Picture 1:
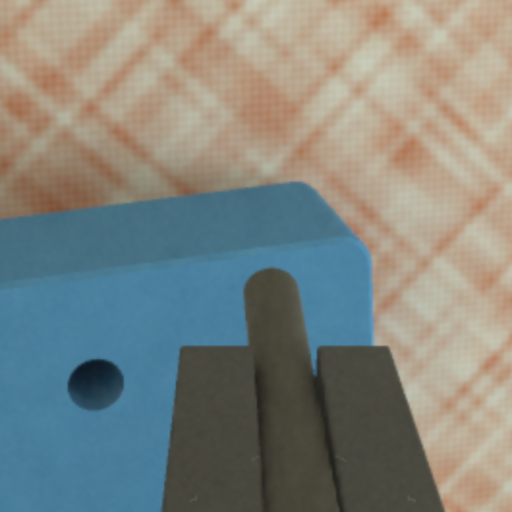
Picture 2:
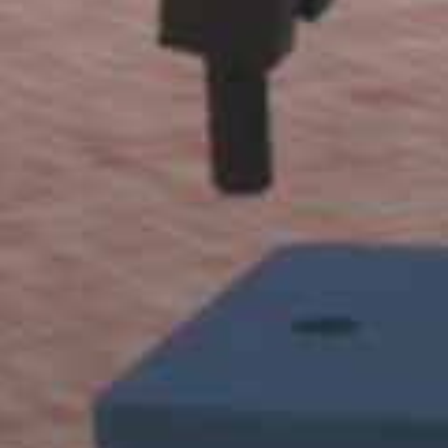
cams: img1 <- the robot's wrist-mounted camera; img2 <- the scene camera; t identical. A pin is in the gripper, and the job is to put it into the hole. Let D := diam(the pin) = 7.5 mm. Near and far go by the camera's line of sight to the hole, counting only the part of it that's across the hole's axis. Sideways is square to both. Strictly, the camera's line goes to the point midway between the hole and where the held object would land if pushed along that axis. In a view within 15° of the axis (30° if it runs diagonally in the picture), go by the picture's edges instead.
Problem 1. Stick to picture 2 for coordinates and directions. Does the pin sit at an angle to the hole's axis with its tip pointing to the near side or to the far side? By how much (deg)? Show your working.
If it were straight, the pin would be seen about 77° from end-on
It's seen about 66° from end-on
Its back end leans 77 - 66 = 11° to the near side, so its tip points to the far side
Answer: 11° to the far side

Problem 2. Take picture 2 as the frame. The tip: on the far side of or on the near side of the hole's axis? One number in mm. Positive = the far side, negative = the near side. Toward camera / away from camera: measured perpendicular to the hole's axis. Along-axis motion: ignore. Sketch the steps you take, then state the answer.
Picture 2: tip at [242, 185], hole at [325, 325]
Picture 1: tip at [270, 290], hole at [95, 384]
Let g be the gap along the axis, d the offset away from picture 2's camera, and s the offset to the right in picture 2
s ≈ -8.5 mm
In picture 2 it looks 17.5 mm out along the axis: 0.97 g + 0.25 d = 17.5
In picture 1 it looks 25.8 mm across the axis (right is positive): 0.99 d + 0.14 s = 25.8
Solving: g = 11.0 mm, d = 27.3 mm
Answer: 27.3
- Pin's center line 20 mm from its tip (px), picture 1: [281, 370]
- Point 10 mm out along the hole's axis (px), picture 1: [104, 419]
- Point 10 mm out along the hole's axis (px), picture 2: [320, 243]
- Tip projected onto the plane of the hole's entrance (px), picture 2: [248, 273]
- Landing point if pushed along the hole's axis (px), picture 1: [251, 260]

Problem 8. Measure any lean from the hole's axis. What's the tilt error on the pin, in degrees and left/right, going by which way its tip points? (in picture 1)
12° right

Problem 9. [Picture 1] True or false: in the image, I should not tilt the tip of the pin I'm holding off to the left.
False
